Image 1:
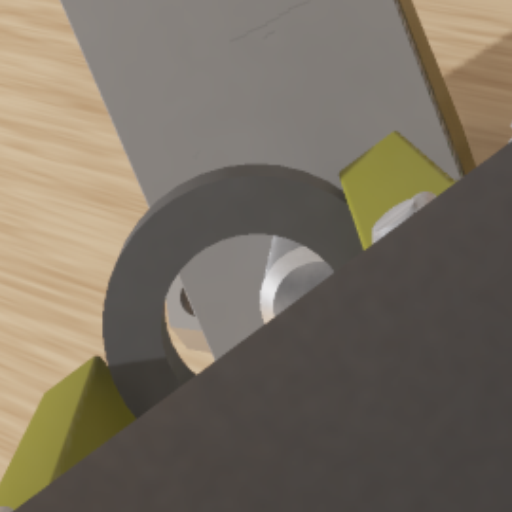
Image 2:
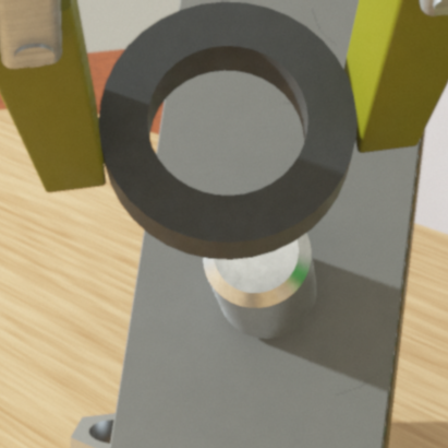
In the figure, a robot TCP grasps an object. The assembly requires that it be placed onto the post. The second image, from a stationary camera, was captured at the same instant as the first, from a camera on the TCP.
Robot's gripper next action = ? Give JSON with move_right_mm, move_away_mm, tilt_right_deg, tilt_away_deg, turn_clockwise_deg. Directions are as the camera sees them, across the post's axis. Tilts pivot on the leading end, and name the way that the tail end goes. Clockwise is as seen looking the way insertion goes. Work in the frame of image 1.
{"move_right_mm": 8.7, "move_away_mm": 7.1, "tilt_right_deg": -4, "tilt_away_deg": 6, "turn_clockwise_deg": 0}
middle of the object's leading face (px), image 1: (256, 308)
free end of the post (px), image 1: (321, 307)
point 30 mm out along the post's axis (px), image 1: (312, 399)
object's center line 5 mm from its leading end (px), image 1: (256, 320)
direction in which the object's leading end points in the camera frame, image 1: [0.00, -0.16, 0.99]
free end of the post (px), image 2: (255, 251)
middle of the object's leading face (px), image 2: (226, 141)
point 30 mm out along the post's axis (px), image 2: (237, 190)
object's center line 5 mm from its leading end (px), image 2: (227, 128)
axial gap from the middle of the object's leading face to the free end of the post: 21.4 mm
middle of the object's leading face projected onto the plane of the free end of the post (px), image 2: (240, 189)
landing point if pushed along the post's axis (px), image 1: (269, 252)
